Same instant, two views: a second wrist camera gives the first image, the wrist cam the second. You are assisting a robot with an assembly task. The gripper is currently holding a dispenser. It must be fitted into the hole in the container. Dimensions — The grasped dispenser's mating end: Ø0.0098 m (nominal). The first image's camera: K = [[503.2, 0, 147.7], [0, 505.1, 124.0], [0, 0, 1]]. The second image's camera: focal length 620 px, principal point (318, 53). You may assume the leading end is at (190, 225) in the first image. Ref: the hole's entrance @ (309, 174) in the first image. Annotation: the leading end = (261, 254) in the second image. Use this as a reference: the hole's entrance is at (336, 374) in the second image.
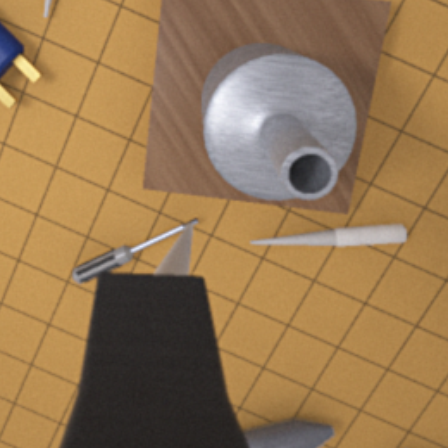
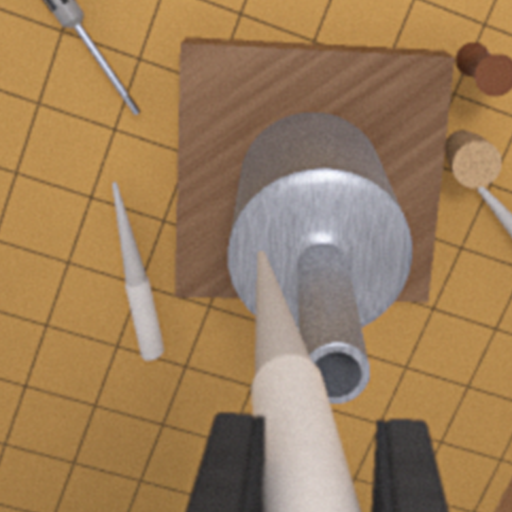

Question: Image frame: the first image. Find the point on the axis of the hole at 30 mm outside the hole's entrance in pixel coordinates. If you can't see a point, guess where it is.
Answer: (336, 212)

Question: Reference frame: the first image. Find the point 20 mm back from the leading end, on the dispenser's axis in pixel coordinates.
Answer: (182, 248)

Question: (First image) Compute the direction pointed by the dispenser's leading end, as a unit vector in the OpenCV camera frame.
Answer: [0.20, -0.11, 0.97]

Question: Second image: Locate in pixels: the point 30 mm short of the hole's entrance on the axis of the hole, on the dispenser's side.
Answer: (349, 476)

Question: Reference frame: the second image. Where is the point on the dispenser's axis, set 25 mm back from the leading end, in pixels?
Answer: (271, 305)

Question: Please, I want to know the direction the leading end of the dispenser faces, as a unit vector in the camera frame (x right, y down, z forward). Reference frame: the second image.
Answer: [-0.17, -0.08, 0.98]

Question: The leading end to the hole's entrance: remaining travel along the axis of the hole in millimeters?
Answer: 4 mm

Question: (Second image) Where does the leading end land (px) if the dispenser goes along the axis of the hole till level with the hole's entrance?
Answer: (261, 245)

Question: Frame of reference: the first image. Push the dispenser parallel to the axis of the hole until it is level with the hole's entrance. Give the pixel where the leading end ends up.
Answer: (190, 220)

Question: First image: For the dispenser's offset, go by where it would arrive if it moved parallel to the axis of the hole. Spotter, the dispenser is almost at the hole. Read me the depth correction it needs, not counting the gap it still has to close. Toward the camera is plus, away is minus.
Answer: +5 mm

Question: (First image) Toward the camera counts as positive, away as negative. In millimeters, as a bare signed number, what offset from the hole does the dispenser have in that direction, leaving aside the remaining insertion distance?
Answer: -5

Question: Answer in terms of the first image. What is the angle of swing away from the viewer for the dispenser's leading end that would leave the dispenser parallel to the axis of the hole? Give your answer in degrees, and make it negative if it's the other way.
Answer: -8

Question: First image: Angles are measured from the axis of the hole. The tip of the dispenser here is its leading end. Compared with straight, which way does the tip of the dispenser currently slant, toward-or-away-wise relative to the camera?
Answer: Away from the camera

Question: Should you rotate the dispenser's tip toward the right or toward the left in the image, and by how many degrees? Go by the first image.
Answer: Toward the left, 4°

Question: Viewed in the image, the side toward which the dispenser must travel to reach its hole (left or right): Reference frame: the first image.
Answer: Right

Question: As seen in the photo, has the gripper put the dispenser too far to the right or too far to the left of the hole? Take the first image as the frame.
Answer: It has put it too far to the left.

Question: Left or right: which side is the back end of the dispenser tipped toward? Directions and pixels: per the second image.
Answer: Right
